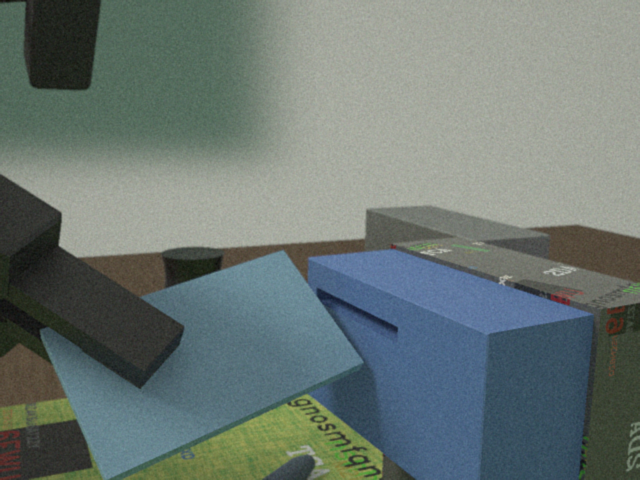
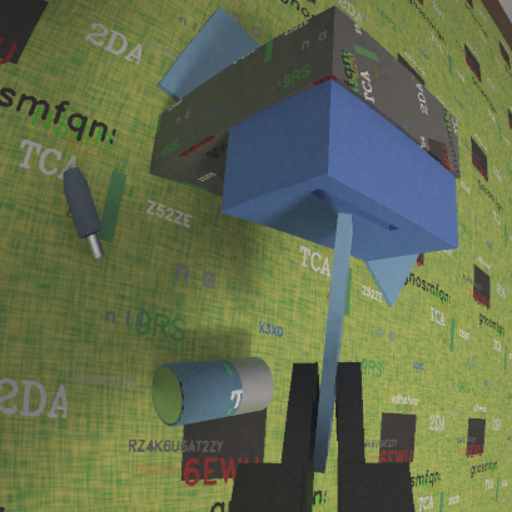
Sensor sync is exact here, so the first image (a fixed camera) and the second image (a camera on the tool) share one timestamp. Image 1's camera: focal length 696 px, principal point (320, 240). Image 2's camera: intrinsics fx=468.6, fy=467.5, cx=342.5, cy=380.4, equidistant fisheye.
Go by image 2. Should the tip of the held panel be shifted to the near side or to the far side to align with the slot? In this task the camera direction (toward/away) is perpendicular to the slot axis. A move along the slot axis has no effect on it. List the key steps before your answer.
Image 2: leading end at (346, 224), slot at (358, 211)
Image 1: leading end at (320, 306), slot at (353, 312)
Let g be the gap along the axis, d the offset away from image 2's camera, and s the offset to the right in image 2
s ≈ -3.9 mm
In image 2 it looks 4.3 mm out along the axis: 0.94 g + 0.35 d = 4.3
In image 1 it looks -3.1 mm across the axis (down is positive): 0.83 d - 0.56 s = -3.1
Solving: g = 6.9 mm, d = -6.4 mm
Final answer: far side

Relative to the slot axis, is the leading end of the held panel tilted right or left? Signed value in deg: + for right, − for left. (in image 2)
5

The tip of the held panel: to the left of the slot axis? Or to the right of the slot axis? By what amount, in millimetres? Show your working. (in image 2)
Leading end at (346, 224), slot at (358, 211)
Gap along the axis ≈ 7.0 mm
Pushed straight in, it lands at (346, 204)
Its miss has a component of 11.9 px left
Scale that way ≈ 3.02 px/mm
Offset = 11.9 / 3.02 = 3.9 mm
Final answer: 3.9 mm left

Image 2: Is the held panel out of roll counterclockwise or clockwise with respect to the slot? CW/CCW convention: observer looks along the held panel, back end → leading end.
clockwise

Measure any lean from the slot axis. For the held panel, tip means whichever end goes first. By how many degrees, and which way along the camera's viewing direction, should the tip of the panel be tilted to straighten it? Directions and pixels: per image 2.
11° away from the camera

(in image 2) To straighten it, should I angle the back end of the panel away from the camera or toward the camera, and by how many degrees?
Toward the camera, 11 degrees
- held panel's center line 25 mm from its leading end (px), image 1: (248, 334)
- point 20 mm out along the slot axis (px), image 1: (292, 321)
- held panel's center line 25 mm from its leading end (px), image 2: (338, 300)
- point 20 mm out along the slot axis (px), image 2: (357, 268)
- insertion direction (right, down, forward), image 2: [0.02, -1.00, 0.00]
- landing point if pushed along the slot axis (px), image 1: (340, 304)

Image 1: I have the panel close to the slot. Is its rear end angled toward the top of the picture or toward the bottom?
Bottom

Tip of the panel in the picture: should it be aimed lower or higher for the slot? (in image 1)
lower
